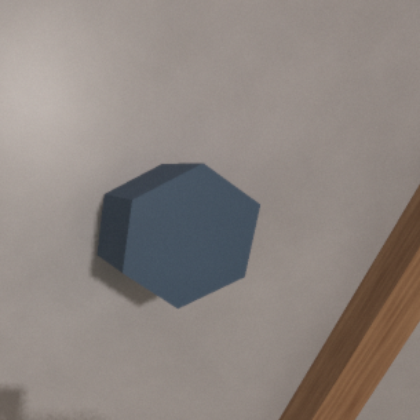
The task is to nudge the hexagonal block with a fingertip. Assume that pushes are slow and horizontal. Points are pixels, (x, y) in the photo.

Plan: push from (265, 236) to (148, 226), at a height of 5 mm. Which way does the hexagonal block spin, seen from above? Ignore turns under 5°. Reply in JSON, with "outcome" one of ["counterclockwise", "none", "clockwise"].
{"outcome": "none"}

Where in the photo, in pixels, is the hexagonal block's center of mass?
(169, 232)

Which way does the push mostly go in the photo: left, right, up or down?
left
